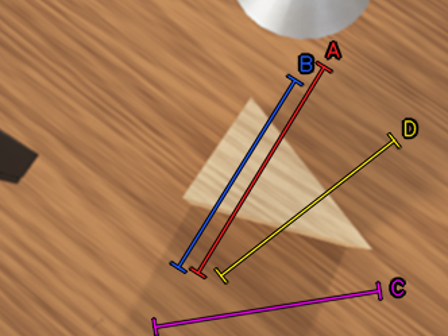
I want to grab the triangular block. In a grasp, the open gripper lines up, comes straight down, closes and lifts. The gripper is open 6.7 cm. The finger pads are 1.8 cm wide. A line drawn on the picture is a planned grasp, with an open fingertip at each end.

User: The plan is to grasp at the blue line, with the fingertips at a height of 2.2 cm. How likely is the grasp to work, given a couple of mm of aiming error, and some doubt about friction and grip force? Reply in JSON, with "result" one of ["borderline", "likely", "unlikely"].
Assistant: {"result": "likely"}
